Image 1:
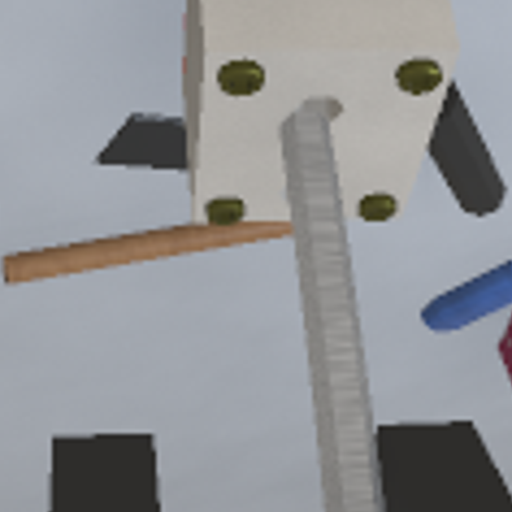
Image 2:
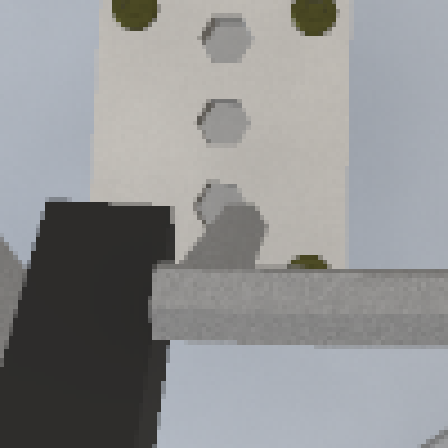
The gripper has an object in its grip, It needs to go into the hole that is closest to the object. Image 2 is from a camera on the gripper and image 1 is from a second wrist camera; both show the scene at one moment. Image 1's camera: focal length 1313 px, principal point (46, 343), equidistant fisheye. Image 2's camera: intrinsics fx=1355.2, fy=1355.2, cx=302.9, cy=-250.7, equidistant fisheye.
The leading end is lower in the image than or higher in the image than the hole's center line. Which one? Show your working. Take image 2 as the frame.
Leading end at (240, 225), hole at (220, 206)
Gap along the axis ≈ 4.1 mm
Pushed straight in, it lands at (242, 226)
Its miss has a component of 19.1 px toward the bottom of the picture
Scale that way ≈ 6.73 px/mm
Offset = 19.1 / 6.73 = 2.8 mm
Final answer: lower

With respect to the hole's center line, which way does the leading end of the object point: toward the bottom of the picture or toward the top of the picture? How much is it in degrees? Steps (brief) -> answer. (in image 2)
Leading end at (240, 225)
50 mm back along its center line: (215, 271)
If it were straight, that would be at (218, 224)
The difference has a component of 47.1 px toward the bottom of the picture
At about 9.19 px/mm, that's 47.1 / 9.19 = 5.1 mm
Its rear end leans asin(5.1 / 50) = 6° that way, so its leading end points toward the top of the picture
Final answer: up, 6°

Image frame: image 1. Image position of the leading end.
(303, 122)

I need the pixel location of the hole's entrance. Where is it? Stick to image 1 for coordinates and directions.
(319, 110)

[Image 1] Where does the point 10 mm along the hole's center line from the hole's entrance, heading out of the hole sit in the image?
(326, 165)

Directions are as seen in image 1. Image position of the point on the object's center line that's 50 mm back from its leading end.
(344, 421)

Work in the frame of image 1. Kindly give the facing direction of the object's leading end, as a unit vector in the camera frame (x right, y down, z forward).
[0.00, -0.87, 0.50]

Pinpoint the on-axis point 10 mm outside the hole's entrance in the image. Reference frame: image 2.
(216, 205)

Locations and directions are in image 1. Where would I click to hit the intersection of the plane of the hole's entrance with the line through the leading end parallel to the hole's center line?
(300, 100)
